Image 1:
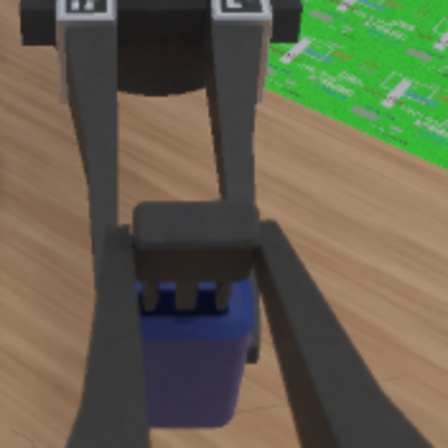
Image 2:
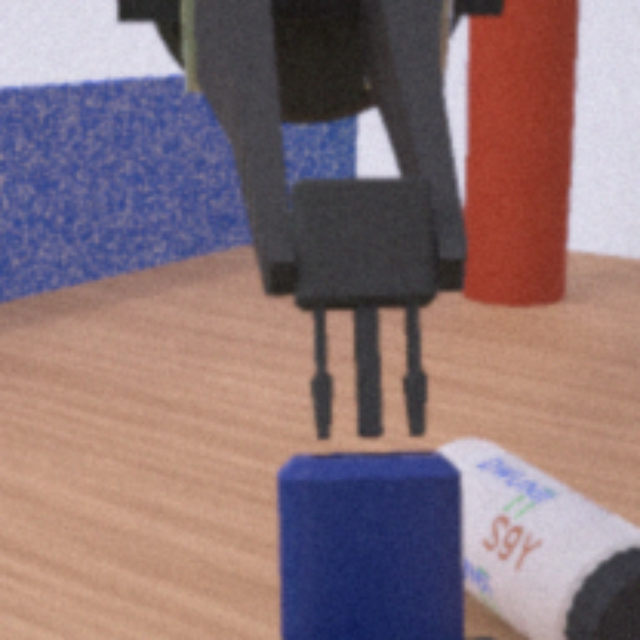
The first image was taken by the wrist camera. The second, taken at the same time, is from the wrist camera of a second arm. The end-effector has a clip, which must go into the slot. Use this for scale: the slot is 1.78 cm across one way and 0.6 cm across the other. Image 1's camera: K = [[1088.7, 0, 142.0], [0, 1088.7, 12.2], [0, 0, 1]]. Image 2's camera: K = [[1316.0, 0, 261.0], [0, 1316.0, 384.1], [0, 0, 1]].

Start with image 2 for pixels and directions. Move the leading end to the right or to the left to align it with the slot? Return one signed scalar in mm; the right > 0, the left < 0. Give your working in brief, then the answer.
Leading end at (370, 437), slot at (371, 454)
Gap along the axis ≈ 2.5 mm
Pushed straight in, it lands at (371, 454)
Its miss has a component of 0.9 px to the left
Scale that way ≈ 6.79 px/mm
Offset = 0.9 / 6.79 = 0.1 mm
Answer: 0.1
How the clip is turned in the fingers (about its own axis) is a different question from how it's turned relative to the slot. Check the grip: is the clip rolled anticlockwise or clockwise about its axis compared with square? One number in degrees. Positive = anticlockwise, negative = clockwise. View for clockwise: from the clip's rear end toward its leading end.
-1
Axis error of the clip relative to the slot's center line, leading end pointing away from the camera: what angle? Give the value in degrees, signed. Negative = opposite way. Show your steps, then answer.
If it were straight, the clip would be seen about 85° from end-on
It's seen about 93° from end-on
Its rear end leans 93 - 85 = 8° further from the camera, so its leading end points nearer to the camera
Answer: -8
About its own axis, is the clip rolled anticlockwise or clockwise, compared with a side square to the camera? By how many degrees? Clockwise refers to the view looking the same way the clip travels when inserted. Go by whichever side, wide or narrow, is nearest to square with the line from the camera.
5° anticlockwise
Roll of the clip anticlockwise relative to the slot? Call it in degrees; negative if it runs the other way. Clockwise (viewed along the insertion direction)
0
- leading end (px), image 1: (184, 296)
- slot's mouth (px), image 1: (183, 302)
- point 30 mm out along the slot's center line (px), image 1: (190, 226)
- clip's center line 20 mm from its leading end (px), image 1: (190, 260)
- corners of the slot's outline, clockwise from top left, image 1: (137, 289), (227, 288), (229, 316), (138, 317)
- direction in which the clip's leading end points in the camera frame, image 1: [-0.02, 0.54, 0.84]
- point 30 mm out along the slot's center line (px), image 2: (367, 251)
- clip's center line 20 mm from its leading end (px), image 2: (365, 303)
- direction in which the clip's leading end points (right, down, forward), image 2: [0.03, 1.00, -0.09]
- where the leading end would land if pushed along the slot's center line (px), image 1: (183, 302)
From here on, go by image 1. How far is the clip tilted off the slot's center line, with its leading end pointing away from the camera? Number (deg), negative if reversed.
8
